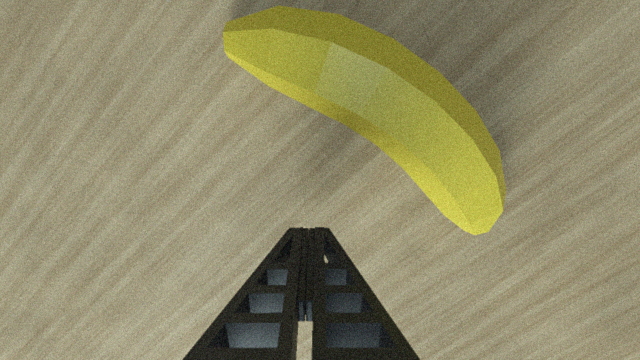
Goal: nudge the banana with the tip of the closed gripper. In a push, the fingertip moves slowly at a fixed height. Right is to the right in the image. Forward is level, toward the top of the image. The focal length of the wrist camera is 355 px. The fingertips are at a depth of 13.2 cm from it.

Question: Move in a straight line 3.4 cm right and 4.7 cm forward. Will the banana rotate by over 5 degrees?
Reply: Yes.
